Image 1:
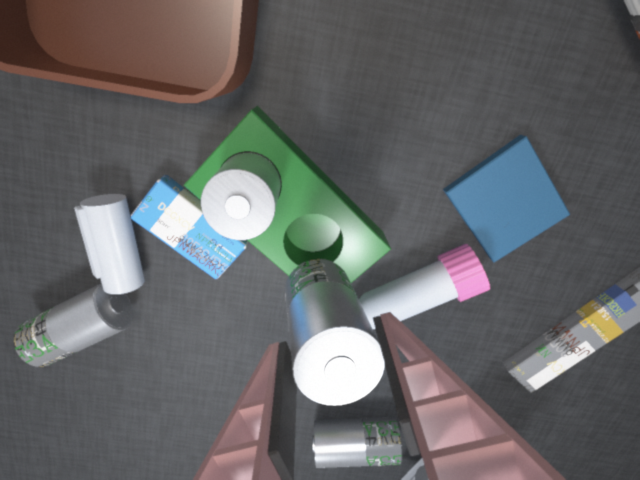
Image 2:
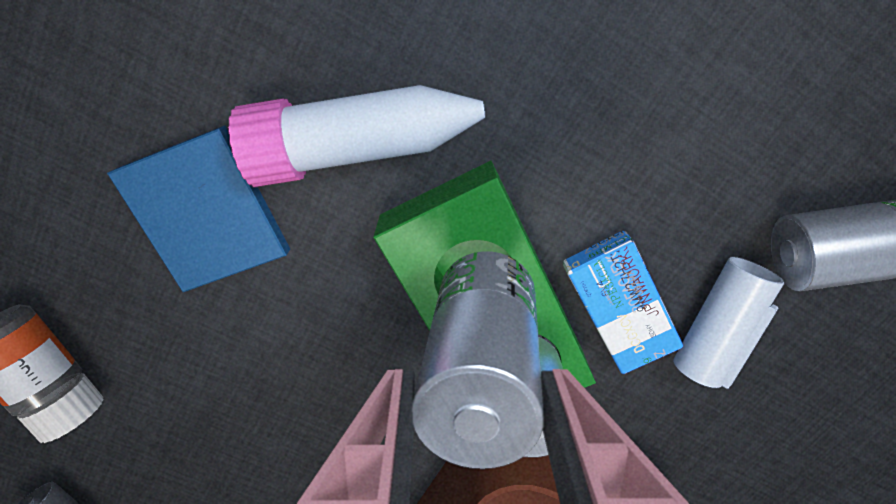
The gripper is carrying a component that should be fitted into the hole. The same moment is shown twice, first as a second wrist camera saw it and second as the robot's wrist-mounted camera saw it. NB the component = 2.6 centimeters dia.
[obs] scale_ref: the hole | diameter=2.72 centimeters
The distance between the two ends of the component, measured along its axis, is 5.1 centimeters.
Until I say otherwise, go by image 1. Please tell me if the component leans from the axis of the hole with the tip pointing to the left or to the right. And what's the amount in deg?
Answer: left, 6°
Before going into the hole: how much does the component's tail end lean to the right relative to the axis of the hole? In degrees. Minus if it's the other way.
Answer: +6
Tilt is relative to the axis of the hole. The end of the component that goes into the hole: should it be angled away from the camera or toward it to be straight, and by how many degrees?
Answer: Toward the camera, 4°
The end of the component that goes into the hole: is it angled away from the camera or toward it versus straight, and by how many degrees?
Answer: Away from the camera, 4°
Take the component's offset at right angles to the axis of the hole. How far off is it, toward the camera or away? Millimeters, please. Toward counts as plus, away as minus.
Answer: -9 mm
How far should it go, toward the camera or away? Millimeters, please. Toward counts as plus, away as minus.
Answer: +9 mm
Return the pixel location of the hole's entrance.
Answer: [313, 242]
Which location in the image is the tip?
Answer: [317, 289]
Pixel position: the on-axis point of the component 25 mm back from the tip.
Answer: [326, 321]
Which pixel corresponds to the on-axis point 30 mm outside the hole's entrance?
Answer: [314, 273]
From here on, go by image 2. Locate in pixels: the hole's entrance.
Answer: [475, 278]
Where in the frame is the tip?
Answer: [487, 293]
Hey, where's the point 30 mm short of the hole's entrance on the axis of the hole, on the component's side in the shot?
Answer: [482, 327]
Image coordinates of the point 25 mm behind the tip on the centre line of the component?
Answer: [482, 346]
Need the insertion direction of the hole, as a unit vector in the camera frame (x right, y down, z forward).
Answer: [-0.01, -0.40, 0.92]
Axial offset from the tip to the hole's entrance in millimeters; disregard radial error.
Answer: 26 mm
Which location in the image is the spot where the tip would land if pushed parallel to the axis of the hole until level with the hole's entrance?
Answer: [481, 254]
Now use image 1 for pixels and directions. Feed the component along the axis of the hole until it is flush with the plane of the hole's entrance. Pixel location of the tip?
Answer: [316, 259]
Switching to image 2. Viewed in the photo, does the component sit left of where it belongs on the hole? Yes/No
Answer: No
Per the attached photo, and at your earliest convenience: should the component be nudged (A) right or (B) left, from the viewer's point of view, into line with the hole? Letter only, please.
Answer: B
